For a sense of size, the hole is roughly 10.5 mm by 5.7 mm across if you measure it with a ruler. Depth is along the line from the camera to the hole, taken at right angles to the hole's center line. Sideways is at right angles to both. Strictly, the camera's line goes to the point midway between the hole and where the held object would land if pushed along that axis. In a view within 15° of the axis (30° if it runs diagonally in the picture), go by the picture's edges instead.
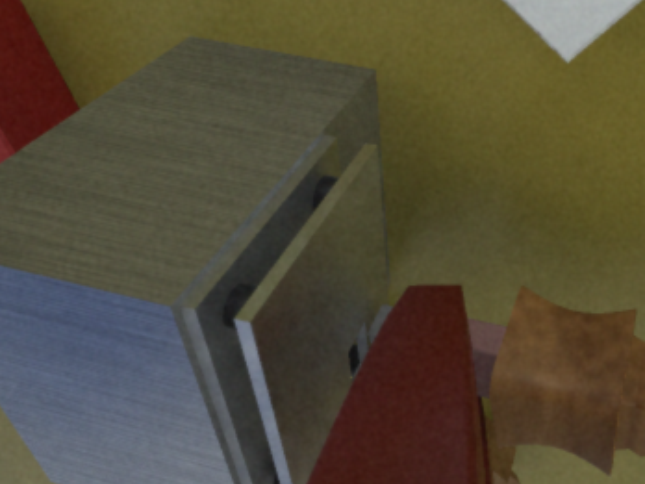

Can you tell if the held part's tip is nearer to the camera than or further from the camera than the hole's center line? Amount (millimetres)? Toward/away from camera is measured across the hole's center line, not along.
2.6 mm further

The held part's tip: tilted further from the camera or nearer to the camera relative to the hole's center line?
Further

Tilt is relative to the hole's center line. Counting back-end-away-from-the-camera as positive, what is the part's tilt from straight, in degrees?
-5 degrees

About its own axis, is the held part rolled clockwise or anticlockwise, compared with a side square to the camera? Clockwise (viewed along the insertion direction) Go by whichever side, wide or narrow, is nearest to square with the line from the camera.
Clockwise

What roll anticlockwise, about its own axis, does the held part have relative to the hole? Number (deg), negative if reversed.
9
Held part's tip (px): (380, 336)
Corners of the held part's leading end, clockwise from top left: (381, 305), (392, 338), (379, 366), (367, 333)
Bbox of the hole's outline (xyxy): [348, 321, 369, 396]
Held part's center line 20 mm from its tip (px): (504, 365)
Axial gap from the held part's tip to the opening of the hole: 1.4 mm
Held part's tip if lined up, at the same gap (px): (368, 361)
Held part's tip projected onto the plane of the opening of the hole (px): (372, 334)
